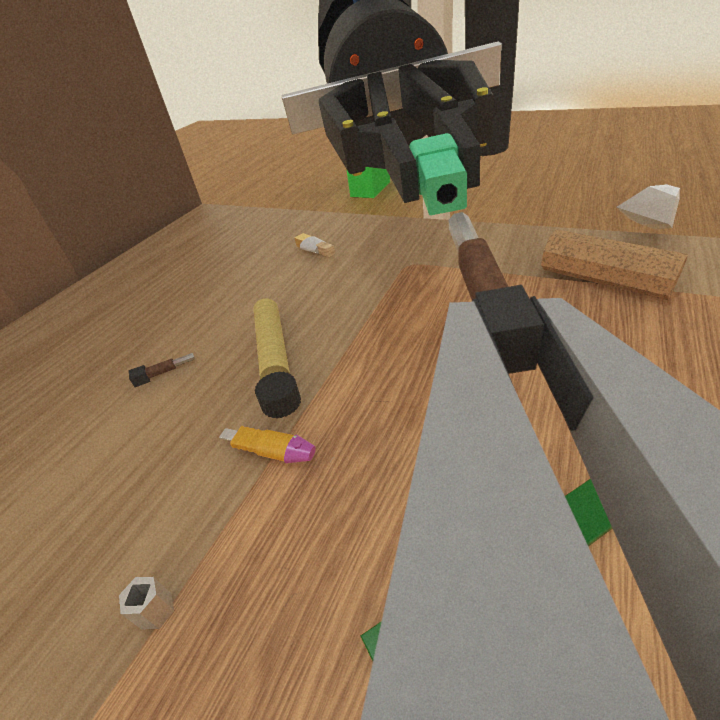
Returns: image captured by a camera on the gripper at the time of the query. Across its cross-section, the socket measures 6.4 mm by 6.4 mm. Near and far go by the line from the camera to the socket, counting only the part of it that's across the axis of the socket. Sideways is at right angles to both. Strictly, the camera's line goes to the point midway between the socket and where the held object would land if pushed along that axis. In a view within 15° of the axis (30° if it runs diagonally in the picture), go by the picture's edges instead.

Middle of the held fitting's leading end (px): (458, 221)
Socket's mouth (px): (447, 194)
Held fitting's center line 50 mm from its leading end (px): (509, 340)
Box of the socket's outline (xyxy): [437, 184, 456, 203]
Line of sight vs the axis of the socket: 29°
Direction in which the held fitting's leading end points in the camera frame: [-0.06, -0.72, 0.69]
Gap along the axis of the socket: 27.5 mm
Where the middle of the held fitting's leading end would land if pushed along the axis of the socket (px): (440, 180)

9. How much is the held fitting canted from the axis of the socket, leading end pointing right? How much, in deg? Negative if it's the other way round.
0

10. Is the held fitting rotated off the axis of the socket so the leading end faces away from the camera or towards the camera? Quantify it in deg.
0°

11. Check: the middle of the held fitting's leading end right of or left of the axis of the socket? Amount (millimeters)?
Left, 0.3 mm

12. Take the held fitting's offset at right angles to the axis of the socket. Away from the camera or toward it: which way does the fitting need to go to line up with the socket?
away
